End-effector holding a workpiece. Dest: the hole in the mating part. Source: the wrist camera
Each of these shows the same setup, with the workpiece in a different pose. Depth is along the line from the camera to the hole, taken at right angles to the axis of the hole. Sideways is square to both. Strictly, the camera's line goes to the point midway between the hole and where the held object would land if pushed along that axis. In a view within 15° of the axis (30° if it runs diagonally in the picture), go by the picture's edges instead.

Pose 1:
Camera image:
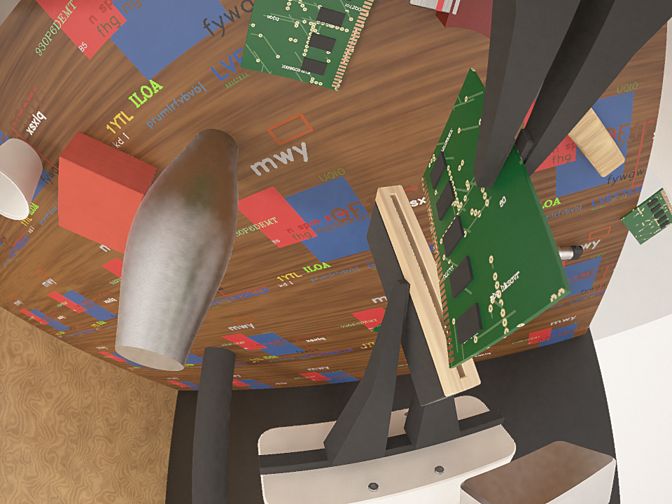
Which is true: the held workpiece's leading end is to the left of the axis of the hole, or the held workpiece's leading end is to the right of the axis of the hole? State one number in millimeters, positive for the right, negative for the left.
1
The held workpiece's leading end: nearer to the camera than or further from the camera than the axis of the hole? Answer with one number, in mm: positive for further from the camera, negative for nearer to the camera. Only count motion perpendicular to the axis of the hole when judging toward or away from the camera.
3
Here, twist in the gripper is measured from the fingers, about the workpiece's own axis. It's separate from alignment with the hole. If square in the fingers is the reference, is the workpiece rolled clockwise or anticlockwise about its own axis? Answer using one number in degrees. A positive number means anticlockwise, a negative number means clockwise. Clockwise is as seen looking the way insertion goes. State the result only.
0.1
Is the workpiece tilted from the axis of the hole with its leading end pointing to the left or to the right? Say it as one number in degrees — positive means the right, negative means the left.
-2.5
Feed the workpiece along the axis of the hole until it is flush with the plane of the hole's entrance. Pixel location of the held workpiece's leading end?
x=431, y=270

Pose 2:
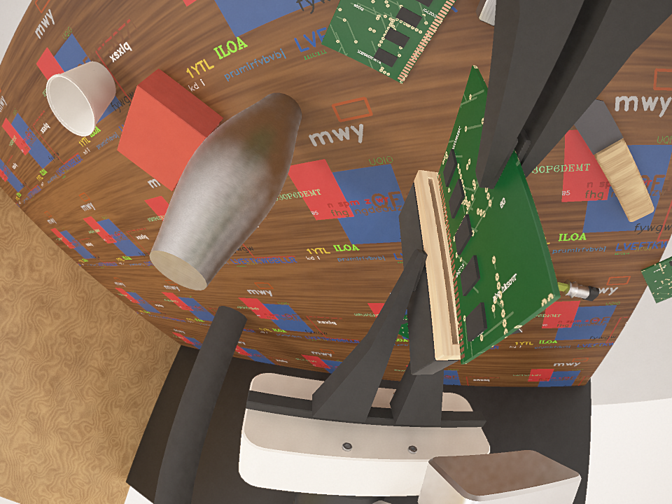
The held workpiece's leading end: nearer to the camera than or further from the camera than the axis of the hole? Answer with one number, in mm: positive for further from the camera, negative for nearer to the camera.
-10
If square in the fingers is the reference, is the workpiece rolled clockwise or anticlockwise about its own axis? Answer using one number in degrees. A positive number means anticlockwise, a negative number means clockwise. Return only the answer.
-1.6
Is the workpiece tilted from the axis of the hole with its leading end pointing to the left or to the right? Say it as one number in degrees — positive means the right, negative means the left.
4.6
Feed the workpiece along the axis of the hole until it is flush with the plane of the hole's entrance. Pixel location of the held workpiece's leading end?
x=439, y=273

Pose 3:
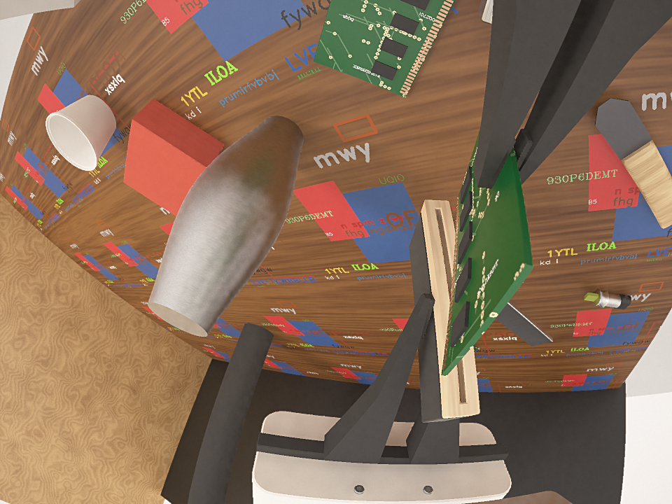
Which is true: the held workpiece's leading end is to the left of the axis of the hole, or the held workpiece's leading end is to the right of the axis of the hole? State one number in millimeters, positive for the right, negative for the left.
-4
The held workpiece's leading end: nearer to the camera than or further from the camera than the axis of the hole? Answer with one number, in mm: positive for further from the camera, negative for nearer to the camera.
4
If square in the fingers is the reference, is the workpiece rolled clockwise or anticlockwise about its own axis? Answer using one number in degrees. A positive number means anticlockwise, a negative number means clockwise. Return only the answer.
-14.8
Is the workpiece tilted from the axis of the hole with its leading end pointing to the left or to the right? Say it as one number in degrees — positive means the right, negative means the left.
5.0
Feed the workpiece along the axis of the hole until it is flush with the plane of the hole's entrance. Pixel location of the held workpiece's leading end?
x=448, y=281
